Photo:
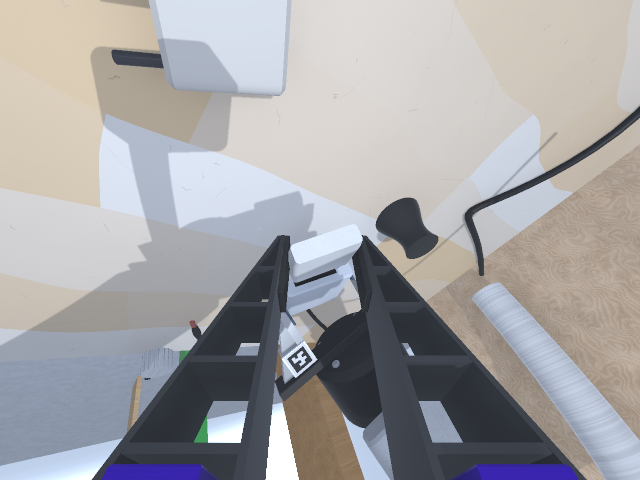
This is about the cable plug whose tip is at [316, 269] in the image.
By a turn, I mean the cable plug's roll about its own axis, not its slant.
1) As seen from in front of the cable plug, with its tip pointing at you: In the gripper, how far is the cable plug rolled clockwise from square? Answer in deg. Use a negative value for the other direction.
21.5
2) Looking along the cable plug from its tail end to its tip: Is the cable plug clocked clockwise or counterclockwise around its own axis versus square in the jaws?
Counterclockwise
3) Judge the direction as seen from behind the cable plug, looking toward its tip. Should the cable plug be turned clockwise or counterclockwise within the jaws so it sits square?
Clockwise
